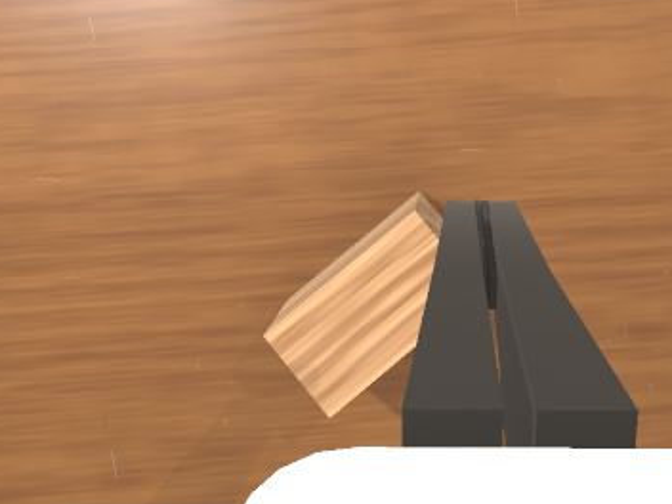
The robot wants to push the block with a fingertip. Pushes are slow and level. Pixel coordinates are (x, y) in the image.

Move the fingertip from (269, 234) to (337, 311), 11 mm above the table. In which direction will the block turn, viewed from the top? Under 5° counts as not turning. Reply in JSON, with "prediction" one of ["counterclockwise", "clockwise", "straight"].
{"prediction": "counterclockwise"}
